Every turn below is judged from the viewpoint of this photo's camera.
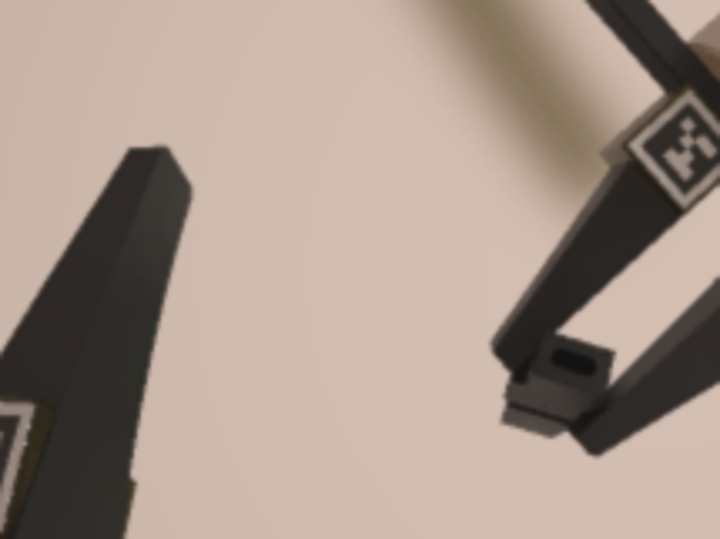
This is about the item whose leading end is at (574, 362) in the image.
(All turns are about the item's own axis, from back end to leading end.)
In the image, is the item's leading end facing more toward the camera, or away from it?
Toward

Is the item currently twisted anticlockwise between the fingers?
Yes
